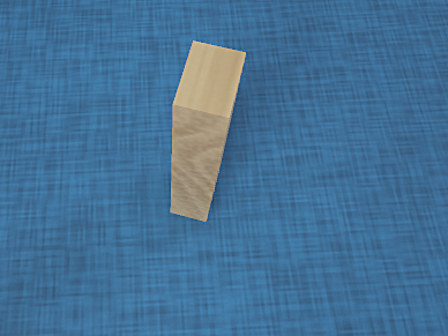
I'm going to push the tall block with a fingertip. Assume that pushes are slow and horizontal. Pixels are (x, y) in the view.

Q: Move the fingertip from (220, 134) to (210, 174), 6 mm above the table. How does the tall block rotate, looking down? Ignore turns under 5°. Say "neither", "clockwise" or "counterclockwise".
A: clockwise
